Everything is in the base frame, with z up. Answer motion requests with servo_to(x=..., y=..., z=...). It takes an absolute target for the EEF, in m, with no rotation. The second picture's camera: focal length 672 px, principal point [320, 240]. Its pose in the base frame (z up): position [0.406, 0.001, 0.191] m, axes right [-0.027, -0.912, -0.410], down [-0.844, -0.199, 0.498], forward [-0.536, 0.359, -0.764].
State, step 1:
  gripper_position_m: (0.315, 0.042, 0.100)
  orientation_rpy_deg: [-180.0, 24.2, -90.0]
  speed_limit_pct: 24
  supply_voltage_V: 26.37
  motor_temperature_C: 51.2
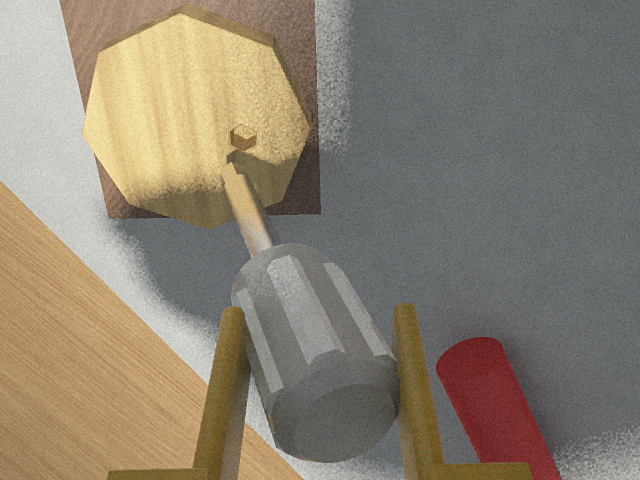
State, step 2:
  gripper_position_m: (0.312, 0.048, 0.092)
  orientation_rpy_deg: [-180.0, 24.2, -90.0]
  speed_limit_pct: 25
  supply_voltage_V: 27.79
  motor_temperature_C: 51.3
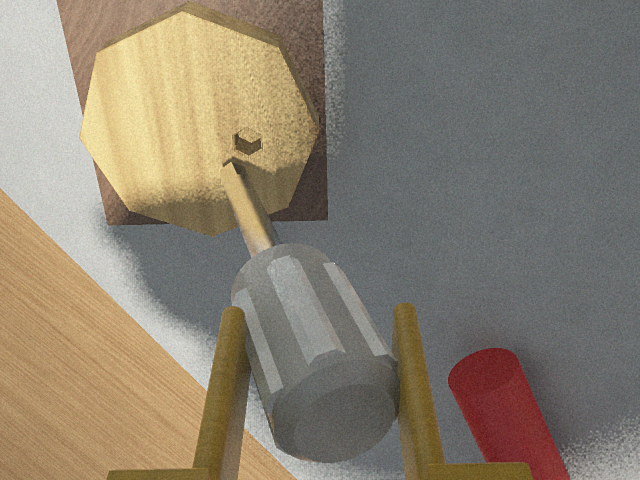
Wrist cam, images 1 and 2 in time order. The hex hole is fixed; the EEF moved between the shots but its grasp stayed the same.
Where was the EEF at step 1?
(0.315, 0.042, 0.100)

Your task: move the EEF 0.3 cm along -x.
servo_to(x=0.309, y=0.048, z=0.092)

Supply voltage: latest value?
27.79 V
